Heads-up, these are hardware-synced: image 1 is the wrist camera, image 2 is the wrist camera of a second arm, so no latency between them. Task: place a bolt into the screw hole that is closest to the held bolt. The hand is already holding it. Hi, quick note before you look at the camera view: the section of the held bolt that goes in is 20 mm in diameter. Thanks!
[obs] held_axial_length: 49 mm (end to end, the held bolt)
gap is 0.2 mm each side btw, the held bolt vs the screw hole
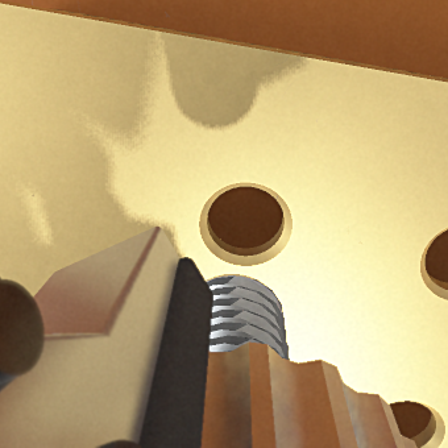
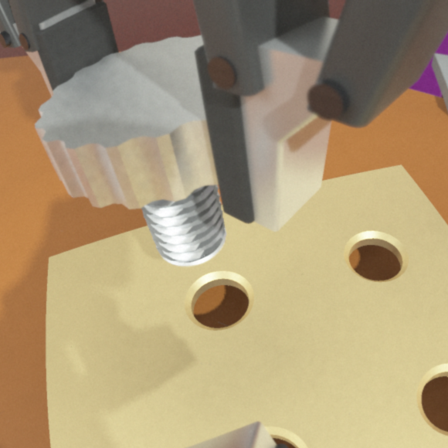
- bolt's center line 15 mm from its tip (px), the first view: x=231, y=374
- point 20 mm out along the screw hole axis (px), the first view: x=246, y=269
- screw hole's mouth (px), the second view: x=218, y=299
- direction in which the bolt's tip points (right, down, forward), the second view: [0.03, 0.56, 0.83]
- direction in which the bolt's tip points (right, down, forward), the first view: [0.03, -0.29, 0.96]
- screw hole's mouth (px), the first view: x=245, y=225
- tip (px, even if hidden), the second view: x=192, y=240
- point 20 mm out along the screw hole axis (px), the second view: x=208, y=263
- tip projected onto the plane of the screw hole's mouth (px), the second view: x=212, y=306
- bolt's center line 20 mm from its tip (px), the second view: x=176, y=185
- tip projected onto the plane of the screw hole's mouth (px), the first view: x=234, y=230
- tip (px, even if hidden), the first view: x=232, y=315
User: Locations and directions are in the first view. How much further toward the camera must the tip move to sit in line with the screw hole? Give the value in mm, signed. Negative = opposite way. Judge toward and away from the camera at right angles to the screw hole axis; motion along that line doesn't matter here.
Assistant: 1.5
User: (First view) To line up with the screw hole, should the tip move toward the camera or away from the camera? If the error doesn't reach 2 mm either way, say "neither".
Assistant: neither
